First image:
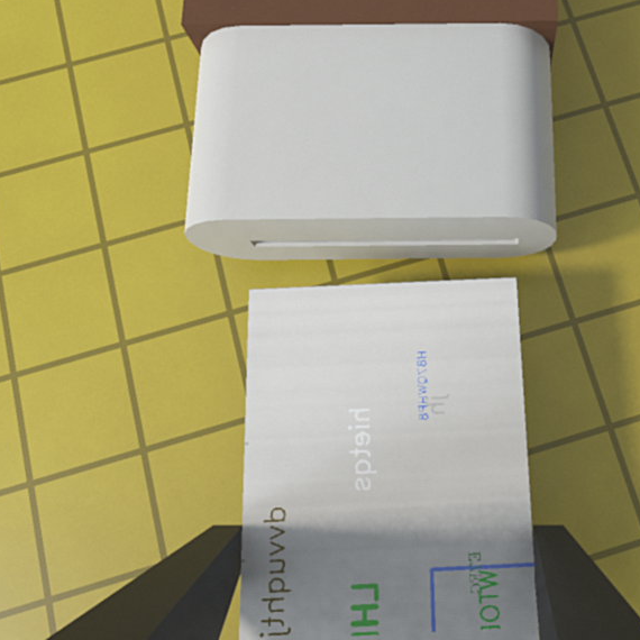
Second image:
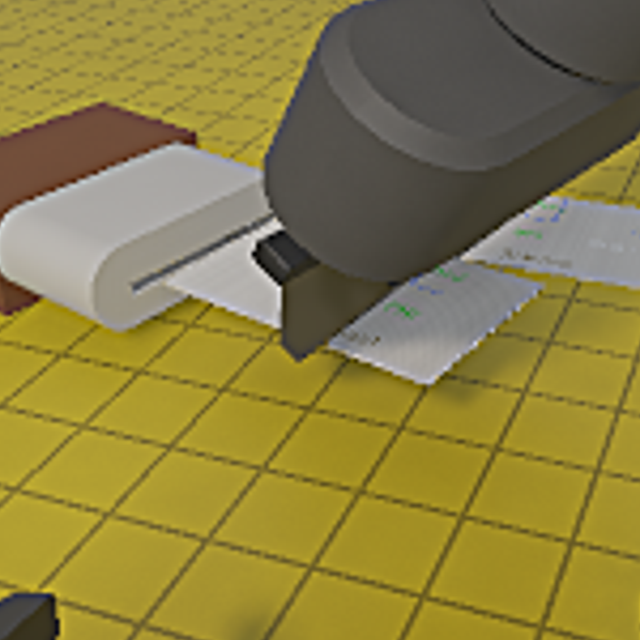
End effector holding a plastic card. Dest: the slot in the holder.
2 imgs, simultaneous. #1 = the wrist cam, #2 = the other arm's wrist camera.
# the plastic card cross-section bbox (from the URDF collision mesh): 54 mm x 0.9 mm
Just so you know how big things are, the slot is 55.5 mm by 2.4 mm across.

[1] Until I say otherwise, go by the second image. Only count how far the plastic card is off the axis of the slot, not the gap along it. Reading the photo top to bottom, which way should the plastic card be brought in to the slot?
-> Toward the bottom
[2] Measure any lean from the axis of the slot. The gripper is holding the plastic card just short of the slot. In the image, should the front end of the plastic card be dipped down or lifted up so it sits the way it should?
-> up
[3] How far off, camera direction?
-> 3 mm too close to the camera.
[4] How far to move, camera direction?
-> 3 mm away from the camera.
